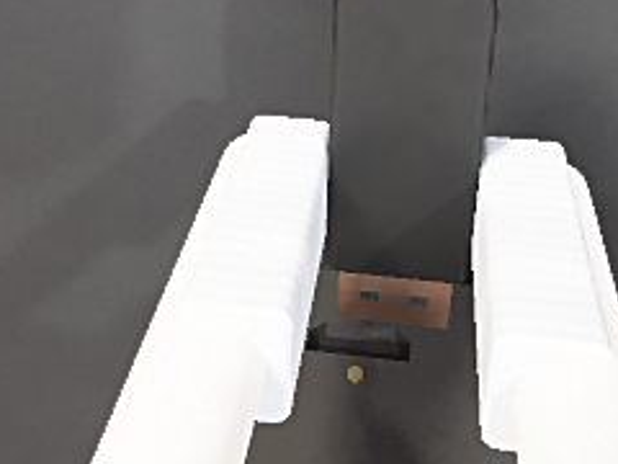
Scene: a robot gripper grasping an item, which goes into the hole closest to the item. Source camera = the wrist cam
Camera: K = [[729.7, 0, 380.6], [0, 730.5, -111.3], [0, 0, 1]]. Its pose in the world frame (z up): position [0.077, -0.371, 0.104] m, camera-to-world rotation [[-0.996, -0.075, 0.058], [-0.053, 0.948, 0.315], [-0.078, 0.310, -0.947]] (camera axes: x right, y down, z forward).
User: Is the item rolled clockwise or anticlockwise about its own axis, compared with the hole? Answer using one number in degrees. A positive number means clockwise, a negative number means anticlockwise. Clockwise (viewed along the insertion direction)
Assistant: 0
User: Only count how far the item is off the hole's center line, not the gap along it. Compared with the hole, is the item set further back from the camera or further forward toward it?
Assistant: Further forward
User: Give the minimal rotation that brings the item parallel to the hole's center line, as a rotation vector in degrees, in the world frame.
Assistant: [0, 0, 0]
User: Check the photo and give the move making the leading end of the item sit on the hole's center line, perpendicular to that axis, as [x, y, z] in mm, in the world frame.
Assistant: [4.4, 0.0, -4.1]
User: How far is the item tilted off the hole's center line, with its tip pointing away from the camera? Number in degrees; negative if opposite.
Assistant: 0
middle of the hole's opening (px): [359, 340]
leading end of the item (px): [393, 309]
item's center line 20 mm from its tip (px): [402, 183]
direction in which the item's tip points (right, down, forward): [-0.05, 0.95, 0.32]
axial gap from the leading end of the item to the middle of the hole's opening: 10.9 mm
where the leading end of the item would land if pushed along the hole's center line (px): [388, 371]
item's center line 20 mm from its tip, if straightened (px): [402, 182]
